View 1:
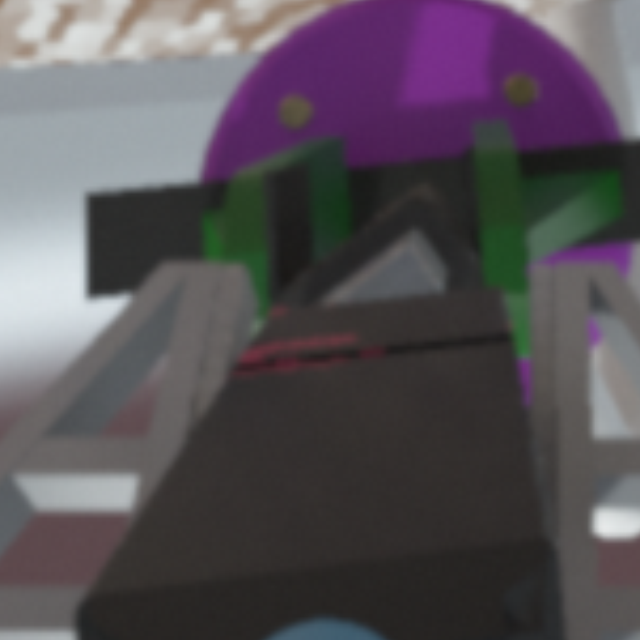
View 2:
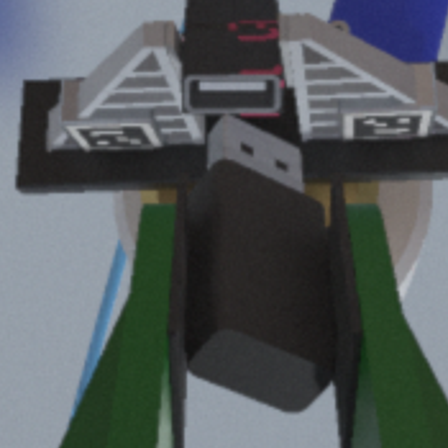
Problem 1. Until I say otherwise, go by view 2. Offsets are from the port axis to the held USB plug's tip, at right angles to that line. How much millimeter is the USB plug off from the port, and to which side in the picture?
2.9 mm to the right
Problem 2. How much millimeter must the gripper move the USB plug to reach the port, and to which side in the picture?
2.9 mm to the left
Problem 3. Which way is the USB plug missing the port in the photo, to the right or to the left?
It's missing it to the right.
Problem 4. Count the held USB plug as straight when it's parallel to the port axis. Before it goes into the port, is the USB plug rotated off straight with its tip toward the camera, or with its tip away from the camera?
It's rotated with its tip toward the camera.
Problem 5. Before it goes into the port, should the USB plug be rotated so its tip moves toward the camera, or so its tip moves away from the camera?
It should be rotated so its tip moves away from the camera.
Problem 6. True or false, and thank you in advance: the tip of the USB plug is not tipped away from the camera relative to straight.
True
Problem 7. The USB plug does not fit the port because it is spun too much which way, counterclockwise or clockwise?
clockwise
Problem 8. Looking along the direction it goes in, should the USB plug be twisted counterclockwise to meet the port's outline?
Yes.
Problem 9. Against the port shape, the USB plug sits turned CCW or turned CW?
CW
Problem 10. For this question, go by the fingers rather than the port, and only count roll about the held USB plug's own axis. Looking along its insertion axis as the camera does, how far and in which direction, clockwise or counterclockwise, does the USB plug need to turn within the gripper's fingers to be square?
It needs to turn 31° counterclockwise in the fingers.
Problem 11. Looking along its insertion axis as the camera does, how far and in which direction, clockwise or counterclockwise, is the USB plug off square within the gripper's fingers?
It's 31° clockwise off square in the fingers.
